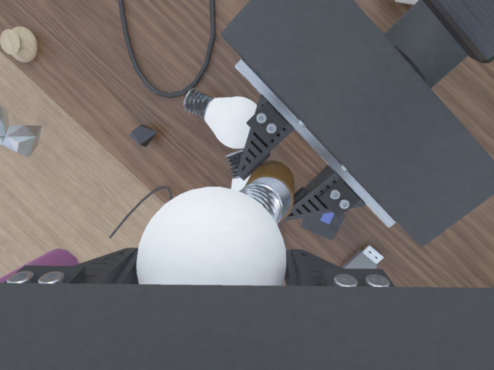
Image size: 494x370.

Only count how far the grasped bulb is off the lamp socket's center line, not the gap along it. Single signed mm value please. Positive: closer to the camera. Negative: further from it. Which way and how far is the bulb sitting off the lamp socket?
1.9
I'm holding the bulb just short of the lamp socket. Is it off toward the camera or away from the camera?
It's off toward the camera.
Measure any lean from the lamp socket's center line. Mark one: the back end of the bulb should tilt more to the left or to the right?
right
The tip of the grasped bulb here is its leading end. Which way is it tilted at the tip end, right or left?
right
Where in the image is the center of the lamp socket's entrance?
[267, 200]
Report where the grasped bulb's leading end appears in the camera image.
[259, 205]
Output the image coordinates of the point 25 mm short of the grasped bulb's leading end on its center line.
[243, 224]
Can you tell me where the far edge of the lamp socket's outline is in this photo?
[260, 220]
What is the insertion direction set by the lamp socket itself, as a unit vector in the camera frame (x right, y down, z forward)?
[0.15, -0.30, 0.94]
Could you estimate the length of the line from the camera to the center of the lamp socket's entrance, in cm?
18.6 cm
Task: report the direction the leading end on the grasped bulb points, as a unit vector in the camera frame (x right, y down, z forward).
[0.33, -0.28, 0.90]
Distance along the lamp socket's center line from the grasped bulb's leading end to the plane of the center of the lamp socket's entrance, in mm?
15.7 mm
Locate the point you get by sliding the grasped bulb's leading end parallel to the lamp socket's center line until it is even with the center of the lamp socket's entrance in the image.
[262, 195]
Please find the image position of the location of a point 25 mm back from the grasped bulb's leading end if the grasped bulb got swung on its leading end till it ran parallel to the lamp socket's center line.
[253, 225]
